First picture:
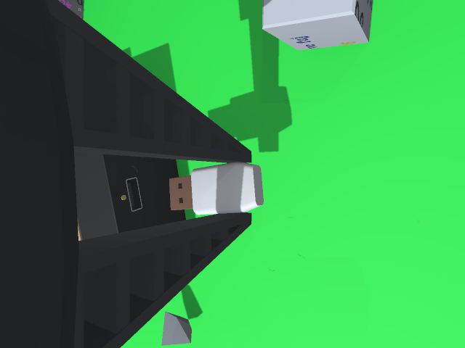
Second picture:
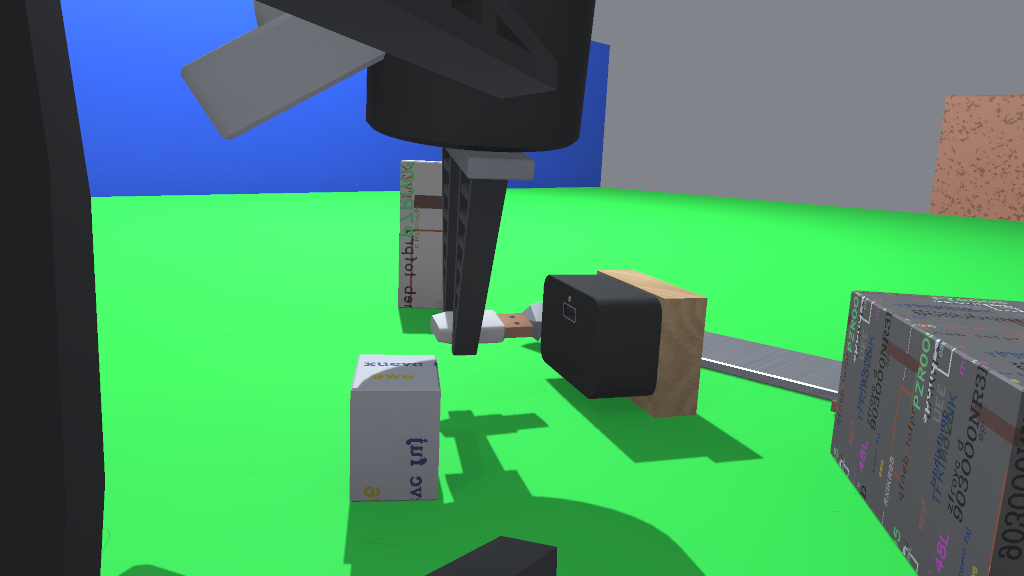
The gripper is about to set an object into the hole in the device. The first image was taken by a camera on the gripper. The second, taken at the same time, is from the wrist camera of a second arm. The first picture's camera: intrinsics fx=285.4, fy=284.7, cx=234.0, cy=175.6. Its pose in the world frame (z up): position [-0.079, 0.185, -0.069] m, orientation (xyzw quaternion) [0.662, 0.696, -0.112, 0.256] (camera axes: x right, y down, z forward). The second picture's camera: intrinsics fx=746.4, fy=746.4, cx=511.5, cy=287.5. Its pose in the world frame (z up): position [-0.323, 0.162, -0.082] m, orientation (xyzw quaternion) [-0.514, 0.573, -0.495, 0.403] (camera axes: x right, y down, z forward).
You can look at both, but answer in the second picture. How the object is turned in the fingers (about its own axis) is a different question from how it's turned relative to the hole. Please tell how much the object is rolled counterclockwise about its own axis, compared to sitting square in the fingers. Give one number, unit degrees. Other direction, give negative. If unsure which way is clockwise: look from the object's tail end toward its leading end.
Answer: -2
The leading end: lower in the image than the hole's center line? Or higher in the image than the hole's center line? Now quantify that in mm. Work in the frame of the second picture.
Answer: 4.4 mm lower
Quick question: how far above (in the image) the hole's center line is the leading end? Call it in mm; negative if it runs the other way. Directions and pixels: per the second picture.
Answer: -4.4
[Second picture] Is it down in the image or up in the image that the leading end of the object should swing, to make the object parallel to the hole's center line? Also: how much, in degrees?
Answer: 1 degree down
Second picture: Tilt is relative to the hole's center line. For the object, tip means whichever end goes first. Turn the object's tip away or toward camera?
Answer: toward
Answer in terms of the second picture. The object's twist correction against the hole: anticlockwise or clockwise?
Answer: The twist correction is anticlockwise.
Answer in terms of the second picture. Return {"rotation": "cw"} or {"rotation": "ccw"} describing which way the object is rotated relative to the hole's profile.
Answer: {"rotation": "cw"}
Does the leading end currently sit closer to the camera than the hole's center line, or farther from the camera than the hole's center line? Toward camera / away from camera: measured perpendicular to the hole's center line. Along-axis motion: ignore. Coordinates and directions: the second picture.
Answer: farther
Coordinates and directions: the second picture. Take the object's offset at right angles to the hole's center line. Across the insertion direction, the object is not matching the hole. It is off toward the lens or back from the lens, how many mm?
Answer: Back from the lens, 2.6 mm.
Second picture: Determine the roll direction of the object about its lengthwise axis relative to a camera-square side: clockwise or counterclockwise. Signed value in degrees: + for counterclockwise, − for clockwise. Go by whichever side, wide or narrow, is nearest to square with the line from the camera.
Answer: -28
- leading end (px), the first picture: (173, 194)
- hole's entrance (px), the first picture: (134, 194)
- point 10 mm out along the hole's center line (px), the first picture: (152, 193)
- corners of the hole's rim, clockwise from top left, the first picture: (126, 180), (136, 178), (141, 207), (132, 210)
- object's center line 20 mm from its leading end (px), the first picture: (216, 189)
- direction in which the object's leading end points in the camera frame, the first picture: [-0.84, 0.11, 0.53]
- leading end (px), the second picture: (527, 324)
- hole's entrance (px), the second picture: (569, 312)
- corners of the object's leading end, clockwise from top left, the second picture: (522, 312), (534, 326), (532, 337), (521, 323)
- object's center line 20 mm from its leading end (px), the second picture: (477, 326)
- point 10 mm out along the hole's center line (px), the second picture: (544, 312)
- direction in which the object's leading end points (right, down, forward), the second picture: [0.93, -0.02, 0.36]
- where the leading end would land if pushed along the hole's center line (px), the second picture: (567, 323)
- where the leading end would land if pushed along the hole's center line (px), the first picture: (144, 195)
